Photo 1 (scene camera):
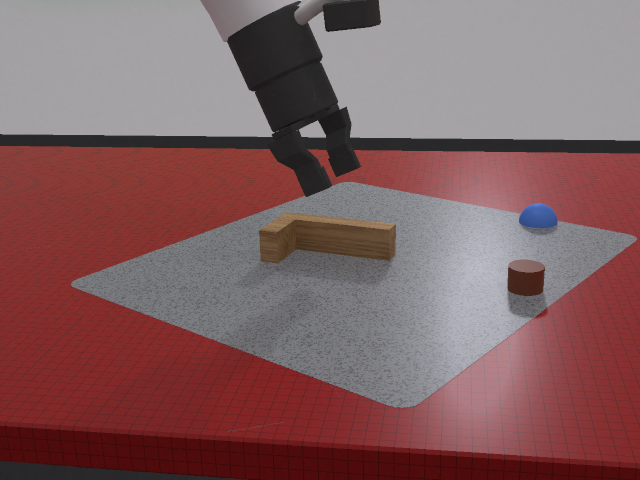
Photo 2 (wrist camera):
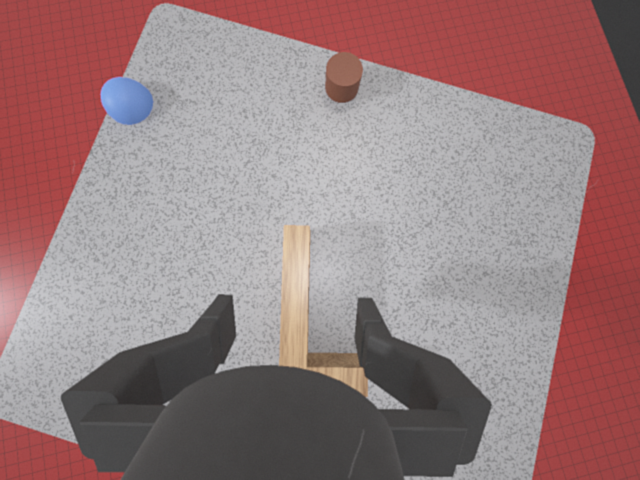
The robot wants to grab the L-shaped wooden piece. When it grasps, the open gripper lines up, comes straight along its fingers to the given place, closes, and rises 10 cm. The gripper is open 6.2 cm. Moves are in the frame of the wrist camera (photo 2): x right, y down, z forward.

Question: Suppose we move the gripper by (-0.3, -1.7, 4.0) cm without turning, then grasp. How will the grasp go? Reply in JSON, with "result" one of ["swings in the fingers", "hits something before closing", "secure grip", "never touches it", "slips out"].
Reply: {"result": "secure grip"}

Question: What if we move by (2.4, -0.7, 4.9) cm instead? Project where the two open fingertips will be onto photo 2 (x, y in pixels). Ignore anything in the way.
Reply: (292, 285) and (380, 287)

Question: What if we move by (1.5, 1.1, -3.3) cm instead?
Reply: (246, 369) and (407, 372)

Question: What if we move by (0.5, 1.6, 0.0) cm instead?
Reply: (244, 347) and (364, 350)

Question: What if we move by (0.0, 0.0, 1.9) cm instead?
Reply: (246, 306) and (351, 308)

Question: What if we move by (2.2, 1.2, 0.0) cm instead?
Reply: (277, 340) and (398, 342)

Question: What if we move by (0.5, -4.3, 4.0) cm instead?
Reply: (262, 234) and (355, 236)

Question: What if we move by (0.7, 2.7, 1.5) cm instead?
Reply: (255, 355) and (363, 357)
